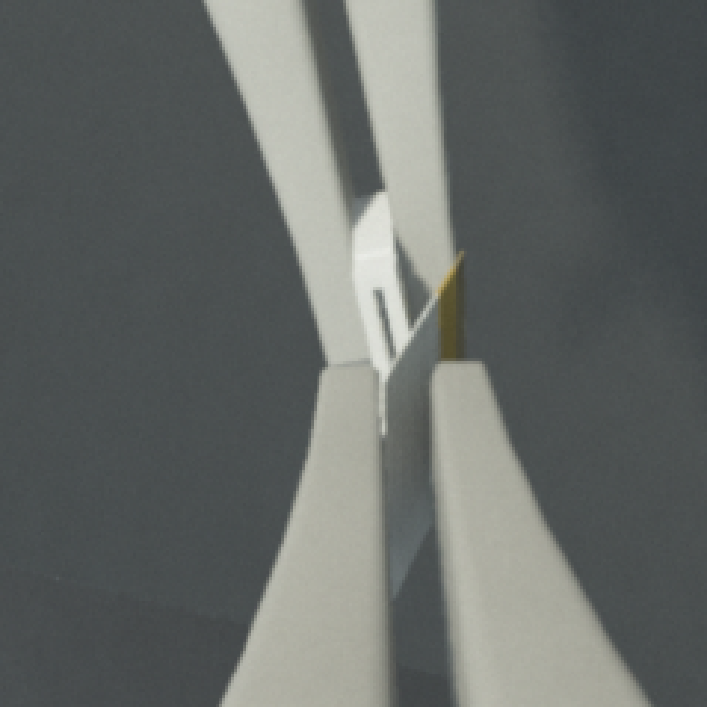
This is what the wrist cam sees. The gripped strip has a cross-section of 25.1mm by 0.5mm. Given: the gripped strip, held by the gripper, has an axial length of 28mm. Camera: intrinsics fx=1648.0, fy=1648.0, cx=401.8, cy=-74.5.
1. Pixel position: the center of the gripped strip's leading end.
[463, 353]
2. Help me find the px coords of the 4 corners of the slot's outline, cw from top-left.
[373, 291], [382, 289], [428, 489], [419, 491]
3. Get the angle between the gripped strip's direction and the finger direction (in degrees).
20
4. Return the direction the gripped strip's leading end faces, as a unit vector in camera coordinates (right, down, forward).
[0.31, -0.26, 0.92]
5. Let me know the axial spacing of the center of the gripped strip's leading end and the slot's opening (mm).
1
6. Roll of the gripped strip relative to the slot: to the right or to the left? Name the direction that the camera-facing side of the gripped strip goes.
Right
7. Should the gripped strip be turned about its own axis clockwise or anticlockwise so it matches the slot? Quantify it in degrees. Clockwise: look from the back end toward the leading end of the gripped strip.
11° anticlockwise
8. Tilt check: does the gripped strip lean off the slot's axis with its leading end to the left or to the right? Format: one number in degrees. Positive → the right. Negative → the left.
20
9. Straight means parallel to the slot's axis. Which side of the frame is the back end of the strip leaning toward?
Left
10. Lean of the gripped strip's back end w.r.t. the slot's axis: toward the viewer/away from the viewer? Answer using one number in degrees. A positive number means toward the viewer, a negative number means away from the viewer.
0
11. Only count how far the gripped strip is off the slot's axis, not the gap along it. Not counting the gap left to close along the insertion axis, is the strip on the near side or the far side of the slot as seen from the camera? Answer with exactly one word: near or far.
near
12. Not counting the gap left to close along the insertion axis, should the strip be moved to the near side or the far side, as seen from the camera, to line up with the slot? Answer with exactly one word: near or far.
far
